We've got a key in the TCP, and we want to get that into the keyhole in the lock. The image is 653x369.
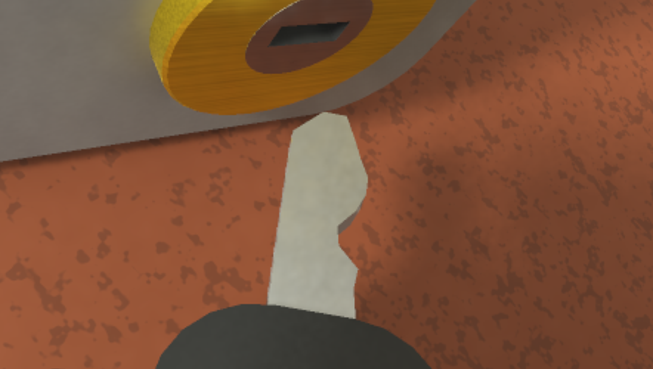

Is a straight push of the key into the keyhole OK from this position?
Not yet. Swing the key's tail end 23° right and 25° farther from the camera, pivoting on its tip. Twist it 17° clockwise, as seen from its tail end. Shift the key 1.7 mm right and 2.3 mm closer to the camera. Then push it straight in.
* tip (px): (332, 121)
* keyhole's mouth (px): (309, 33)
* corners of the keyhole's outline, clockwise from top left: (281, 26), (350, 21), (335, 40), (267, 46)
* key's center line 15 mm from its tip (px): (318, 252)
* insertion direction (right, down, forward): [-0.39, -0.87, 0.29]
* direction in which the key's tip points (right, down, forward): [0.11, -0.81, 0.58]
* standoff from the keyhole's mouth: 8.5 mm
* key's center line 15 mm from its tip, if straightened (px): (398, 259)
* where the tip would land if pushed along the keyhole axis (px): (298, 50)
